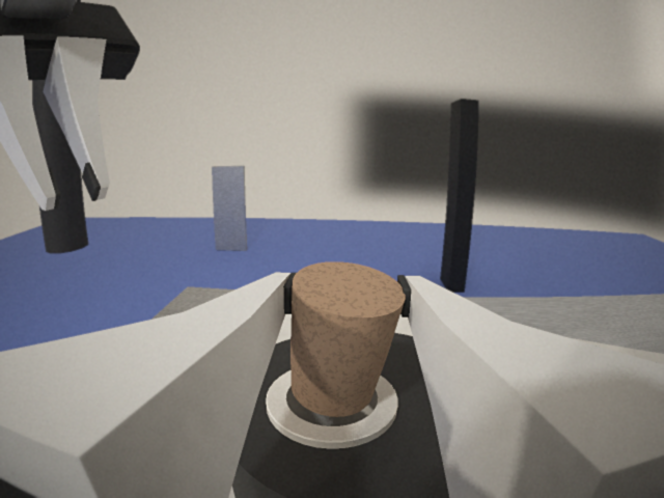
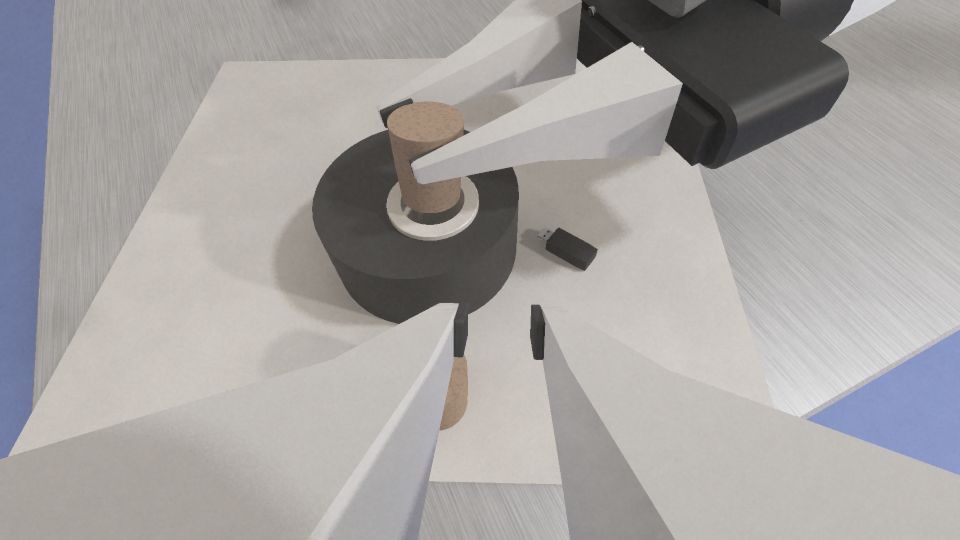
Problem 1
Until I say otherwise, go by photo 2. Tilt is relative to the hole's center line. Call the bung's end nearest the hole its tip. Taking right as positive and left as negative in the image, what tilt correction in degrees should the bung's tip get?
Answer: 4.7°
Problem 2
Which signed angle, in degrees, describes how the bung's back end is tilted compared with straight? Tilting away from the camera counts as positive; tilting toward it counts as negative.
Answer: +8.3°
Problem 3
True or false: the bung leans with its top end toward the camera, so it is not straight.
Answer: False
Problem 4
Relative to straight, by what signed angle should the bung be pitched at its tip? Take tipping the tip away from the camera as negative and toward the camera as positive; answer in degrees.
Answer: -8.3°
